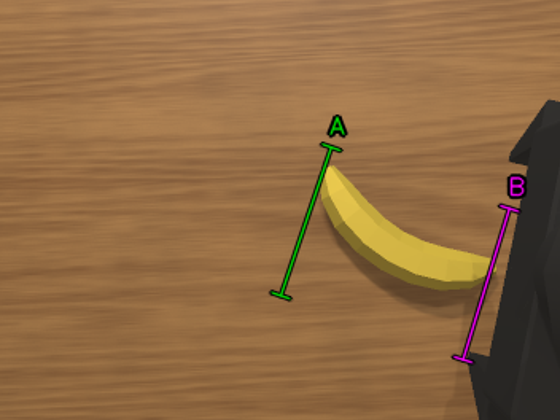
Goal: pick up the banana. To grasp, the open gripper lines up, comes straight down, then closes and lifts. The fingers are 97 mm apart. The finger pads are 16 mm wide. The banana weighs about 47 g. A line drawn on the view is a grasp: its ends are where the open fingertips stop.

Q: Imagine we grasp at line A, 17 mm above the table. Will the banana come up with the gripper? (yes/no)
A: no
